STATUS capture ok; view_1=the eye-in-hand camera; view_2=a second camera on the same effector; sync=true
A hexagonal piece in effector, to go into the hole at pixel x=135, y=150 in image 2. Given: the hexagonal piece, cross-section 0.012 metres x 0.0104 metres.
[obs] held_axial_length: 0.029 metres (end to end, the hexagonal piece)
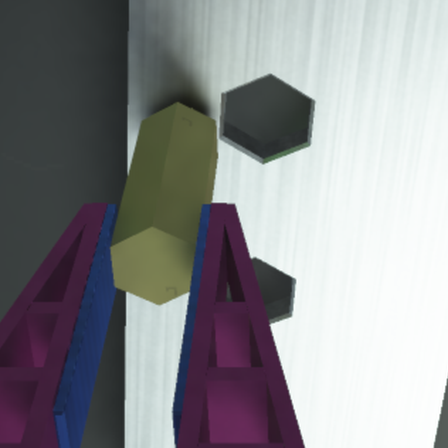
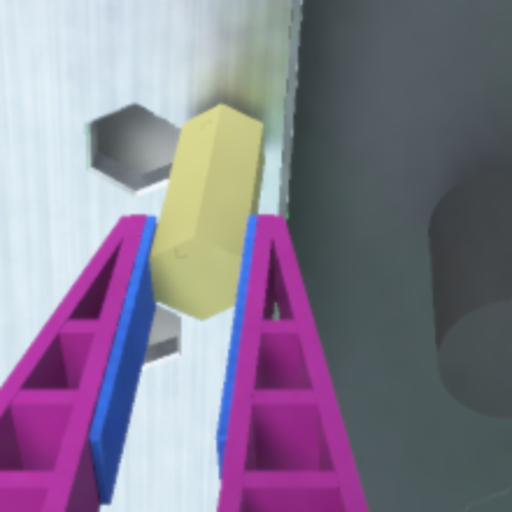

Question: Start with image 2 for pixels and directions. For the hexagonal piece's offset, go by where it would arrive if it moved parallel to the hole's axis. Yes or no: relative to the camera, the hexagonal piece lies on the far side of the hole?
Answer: No
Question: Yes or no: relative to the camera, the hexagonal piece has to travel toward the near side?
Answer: No
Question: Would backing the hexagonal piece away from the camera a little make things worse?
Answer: No
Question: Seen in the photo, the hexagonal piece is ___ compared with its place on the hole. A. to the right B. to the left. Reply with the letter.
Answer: A
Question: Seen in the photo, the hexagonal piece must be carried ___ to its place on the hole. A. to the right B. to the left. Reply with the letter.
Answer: B
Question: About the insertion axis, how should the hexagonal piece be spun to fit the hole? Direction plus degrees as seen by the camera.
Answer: CW 5°
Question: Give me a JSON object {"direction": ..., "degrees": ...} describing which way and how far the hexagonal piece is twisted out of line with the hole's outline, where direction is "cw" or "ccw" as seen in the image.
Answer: {"direction": "ccw", "degrees": 5}
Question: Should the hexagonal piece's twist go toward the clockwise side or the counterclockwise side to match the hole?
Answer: clockwise
